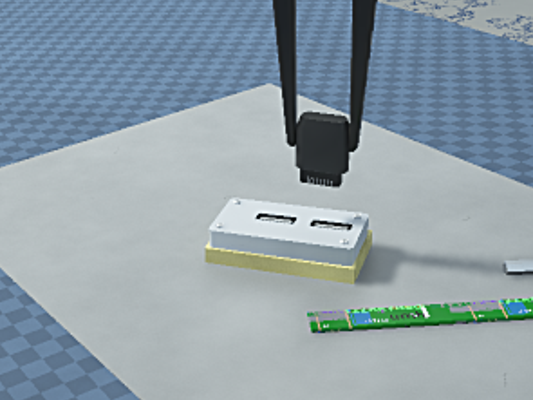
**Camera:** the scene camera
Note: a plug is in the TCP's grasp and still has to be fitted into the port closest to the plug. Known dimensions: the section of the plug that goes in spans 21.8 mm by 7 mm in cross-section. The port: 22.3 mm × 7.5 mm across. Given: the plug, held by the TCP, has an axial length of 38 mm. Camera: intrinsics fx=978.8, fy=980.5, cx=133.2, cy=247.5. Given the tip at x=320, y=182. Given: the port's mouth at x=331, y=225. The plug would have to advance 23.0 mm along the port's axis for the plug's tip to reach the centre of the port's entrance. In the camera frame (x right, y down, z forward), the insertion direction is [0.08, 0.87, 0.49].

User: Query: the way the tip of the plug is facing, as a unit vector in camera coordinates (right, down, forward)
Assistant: [0.06, 0.84, 0.54]
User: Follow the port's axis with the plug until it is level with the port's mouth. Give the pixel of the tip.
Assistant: x=320, y=220
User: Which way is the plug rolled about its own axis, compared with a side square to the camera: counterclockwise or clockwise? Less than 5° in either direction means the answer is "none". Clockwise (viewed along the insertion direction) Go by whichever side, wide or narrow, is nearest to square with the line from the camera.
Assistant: Clockwise
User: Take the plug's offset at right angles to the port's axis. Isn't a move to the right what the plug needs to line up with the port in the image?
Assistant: Yes
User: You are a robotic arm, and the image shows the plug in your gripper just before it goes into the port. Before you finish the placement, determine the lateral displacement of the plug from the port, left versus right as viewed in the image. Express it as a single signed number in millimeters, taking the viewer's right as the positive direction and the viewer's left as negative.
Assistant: -5.8 mm
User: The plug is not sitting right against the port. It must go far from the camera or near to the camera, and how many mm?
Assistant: Near to the camera, by 5.8 mm.
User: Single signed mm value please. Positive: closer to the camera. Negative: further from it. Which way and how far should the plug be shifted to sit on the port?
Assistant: 5.8
